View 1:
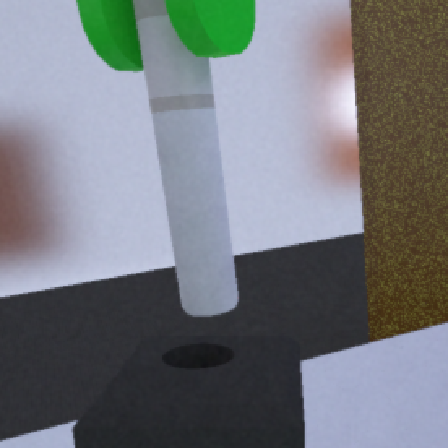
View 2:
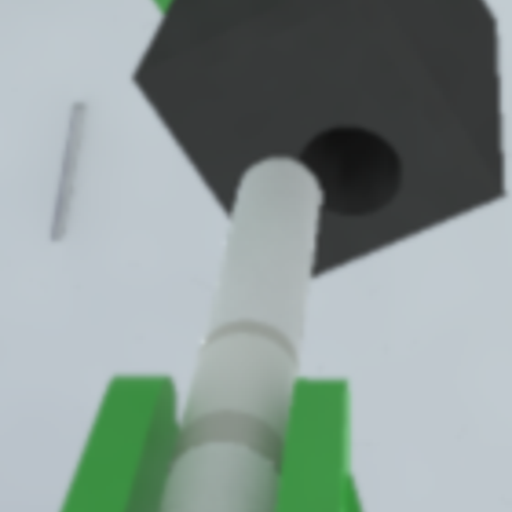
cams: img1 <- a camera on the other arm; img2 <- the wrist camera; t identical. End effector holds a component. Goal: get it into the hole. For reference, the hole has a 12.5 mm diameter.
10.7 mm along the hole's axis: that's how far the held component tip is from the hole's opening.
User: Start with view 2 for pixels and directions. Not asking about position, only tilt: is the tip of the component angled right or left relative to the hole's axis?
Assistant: left
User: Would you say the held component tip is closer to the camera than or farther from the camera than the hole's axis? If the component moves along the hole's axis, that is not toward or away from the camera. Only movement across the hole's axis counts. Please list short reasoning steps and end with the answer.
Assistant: View 2: tip at (280, 191), hole at (350, 171)
View 1: tip at (211, 307), hole at (198, 355)
Let g be the gap along the axis, d the offset away from view 2's camera, and s the offset to the right in view 2
s ≈ -7.3 mm
In view 2 it looks 3.3 mm out along the axis: 0.57 g + 0.82 d + 0.04 s = 3.3
In view 1 it looks 7.4 mm out along the axis: 0.94 g + 0.22 d + 0.27 s = 7.4
Solving: g = 10.7 mm, d = -3.0 mm
=> closer
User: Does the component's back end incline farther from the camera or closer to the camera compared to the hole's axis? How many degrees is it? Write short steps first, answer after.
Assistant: Tip at (280, 191)
30 mm back along its center line: (246, 374)
If it were straight, that would be at (229, 398)
The difference has a component of 25.2 px closer to the camera
At about 9.16 px/mm, that's 25.2 / 9.16 = 2.8 mm
Its back end leans asin(2.8 / 30) = 5° that way, so its tip points farther from the camera
=> 5° closer
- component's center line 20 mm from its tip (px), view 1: (192, 175)
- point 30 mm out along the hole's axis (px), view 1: (189, 177)
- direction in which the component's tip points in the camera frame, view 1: [0.09, 0.94, 0.33]
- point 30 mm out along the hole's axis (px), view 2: (320, 354)
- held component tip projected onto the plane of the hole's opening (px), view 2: (293, 137)
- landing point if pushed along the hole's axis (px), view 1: (213, 371)
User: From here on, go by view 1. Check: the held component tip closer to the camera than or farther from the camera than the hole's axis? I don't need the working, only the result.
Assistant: closer
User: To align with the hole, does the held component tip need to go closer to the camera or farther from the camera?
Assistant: farther
